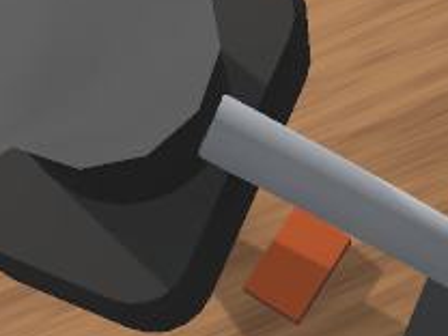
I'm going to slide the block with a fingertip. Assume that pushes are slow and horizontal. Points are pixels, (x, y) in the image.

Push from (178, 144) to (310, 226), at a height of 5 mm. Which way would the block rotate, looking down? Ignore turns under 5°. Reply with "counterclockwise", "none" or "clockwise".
clockwise

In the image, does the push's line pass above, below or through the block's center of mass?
Above it

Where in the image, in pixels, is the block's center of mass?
(297, 265)

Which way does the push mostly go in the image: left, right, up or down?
right
